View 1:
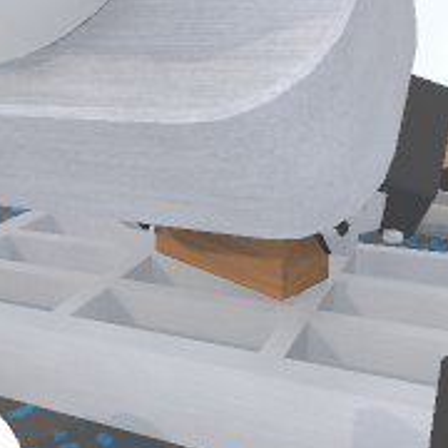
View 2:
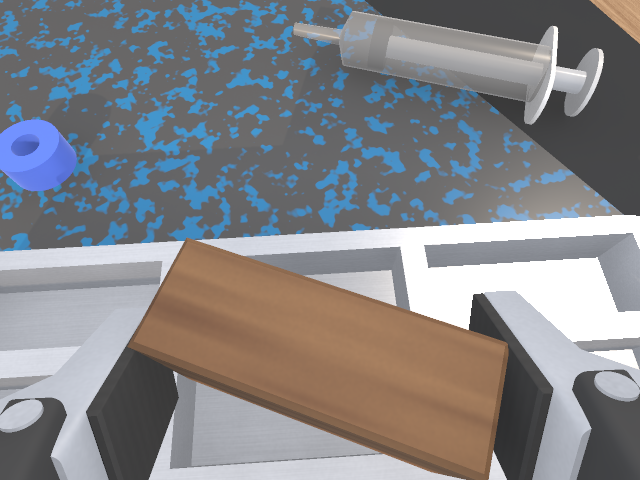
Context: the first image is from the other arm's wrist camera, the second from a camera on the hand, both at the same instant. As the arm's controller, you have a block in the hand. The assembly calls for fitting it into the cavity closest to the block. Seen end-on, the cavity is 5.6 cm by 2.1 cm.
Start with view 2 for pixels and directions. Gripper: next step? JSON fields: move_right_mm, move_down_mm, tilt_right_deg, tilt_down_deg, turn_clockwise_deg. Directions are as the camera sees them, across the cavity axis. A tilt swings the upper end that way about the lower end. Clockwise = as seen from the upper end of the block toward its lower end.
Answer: {"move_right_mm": -4.6, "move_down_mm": 5.7, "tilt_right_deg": 0, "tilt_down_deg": 0, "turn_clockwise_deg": -23}

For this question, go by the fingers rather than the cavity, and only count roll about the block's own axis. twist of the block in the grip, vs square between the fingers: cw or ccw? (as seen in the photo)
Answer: cw

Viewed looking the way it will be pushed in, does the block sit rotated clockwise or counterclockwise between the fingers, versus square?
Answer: clockwise
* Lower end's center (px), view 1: (236, 266)
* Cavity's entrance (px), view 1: (215, 277)
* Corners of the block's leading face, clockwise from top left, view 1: (160, 253), (200, 239), (323, 281), (281, 300)
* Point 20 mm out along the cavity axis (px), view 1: (213, 215)
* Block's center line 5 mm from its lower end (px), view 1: (236, 251)
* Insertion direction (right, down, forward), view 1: [0.05, 0.92, 0.40]
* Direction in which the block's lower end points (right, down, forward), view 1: [0.06, 0.92, 0.39]
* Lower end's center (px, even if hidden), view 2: (320, 378)
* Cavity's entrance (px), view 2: (299, 407)
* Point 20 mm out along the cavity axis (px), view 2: (294, 397)
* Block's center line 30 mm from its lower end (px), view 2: (318, 351)
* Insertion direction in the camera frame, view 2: [0.01, 0.44, 0.90]
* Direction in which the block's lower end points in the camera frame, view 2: [0.01, 0.44, 0.90]
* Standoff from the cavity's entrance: 2 mm
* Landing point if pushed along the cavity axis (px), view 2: (320, 380)
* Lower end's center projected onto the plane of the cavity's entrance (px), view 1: (236, 273)

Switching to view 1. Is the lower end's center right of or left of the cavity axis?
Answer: Right
